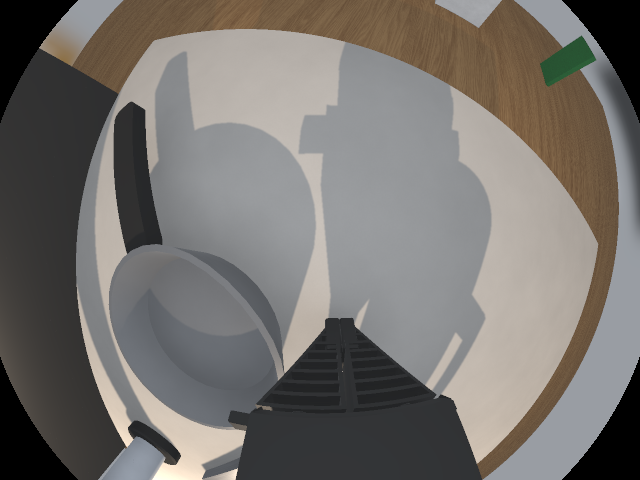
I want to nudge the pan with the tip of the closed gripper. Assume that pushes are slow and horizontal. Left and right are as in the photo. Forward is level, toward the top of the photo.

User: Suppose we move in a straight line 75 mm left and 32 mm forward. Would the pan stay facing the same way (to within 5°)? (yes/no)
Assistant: no

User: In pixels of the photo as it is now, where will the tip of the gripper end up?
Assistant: (213, 273)

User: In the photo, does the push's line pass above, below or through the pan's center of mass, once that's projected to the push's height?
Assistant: Above it
